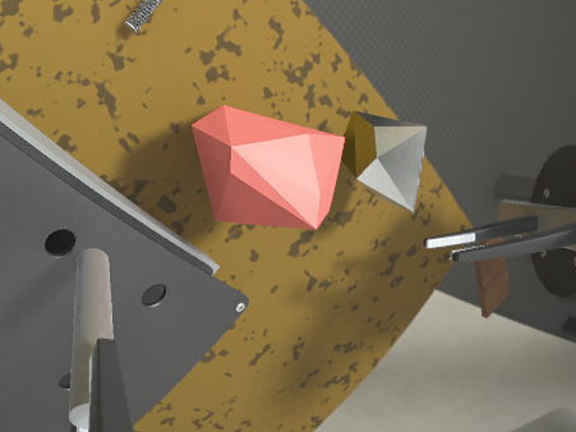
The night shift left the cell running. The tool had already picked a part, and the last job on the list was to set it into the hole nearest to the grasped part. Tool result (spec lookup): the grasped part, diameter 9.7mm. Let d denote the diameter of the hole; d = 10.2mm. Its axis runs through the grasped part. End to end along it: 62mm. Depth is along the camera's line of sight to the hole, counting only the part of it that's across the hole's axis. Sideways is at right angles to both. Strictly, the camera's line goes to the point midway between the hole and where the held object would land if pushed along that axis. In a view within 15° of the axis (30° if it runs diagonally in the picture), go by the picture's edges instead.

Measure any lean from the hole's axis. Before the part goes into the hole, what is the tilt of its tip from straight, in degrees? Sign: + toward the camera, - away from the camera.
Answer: -11°
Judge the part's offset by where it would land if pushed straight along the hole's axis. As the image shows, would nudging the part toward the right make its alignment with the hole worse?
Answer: Yes
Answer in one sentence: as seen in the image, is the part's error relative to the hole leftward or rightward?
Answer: Its error is rightward.
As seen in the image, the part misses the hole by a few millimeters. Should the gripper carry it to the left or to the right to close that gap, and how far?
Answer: To the left, 5.1 mm
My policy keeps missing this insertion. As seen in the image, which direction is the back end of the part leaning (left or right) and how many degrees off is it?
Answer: Left, 19 degrees
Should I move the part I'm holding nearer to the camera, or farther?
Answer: I should move it nearer.
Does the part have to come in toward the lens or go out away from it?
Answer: in
